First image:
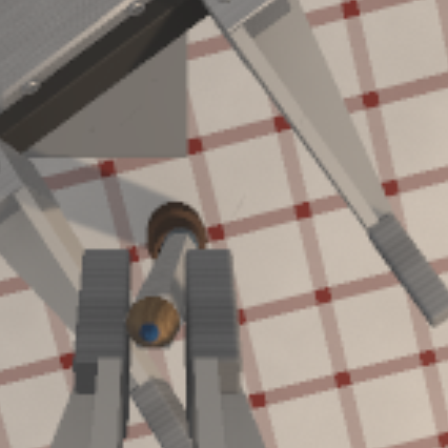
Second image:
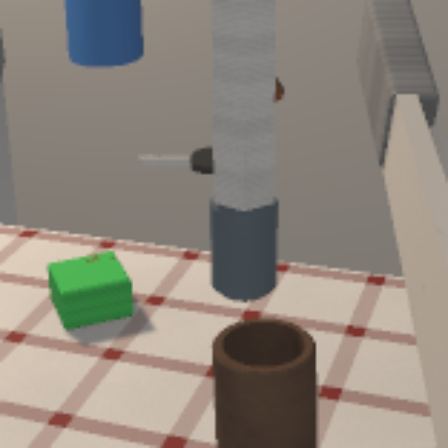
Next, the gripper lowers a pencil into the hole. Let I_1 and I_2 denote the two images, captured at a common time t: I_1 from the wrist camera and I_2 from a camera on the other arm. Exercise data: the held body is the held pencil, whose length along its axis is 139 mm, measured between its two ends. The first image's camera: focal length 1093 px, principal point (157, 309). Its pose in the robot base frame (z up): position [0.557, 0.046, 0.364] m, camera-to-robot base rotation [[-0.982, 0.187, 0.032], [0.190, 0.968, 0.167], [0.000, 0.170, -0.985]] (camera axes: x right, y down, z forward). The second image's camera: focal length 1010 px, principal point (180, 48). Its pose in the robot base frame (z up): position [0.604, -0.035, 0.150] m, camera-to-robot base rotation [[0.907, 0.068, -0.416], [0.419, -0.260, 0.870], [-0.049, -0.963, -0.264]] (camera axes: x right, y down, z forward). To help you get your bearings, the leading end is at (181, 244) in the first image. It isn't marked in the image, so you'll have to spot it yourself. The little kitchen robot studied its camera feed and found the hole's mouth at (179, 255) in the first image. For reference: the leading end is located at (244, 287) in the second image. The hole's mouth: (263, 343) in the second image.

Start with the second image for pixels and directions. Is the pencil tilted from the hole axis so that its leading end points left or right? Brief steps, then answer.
Leading end at (244, 287)
30 mm back along its center line: (243, 80)
If it were straight, that would be at (236, 76)
The difference has a component of 7.4 px right
At about 7.93 px/mm, that's 7.4 / 7.93 = 0.9 mm
Its tail end leans asin(0.9 / 30) = 2° that way, so its leading end points left
So: Left
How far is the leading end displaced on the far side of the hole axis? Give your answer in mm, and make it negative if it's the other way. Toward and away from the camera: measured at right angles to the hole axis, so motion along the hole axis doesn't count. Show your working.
Leading end at (244, 287), hole at (263, 343)
Gap along the axis ≈ 10.7 mm
Pushed straight in, it lands at (246, 357)
Its miss has a component of 13.4 px towards the camera
Scale that way ≈ 3.97 px/mm
Offset = 13.4 / 3.97 = 3.4 mm
So: -3.4
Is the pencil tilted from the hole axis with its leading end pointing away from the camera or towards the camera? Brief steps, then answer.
If it were straight, the pencil would be seen about 61° from end-on
It's seen about 58° from end-on
Its tail end leans 61 - 58 = 3° towards the camera, so its leading end points away from the camera
So: Away
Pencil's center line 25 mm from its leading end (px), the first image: (177, 254)
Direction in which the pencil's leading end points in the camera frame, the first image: [0.05, -0.15, 0.99]
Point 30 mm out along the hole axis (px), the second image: (257, 145)
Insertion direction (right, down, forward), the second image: [0.05, 0.96, 0.26]
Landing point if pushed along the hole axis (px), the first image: (180, 240)
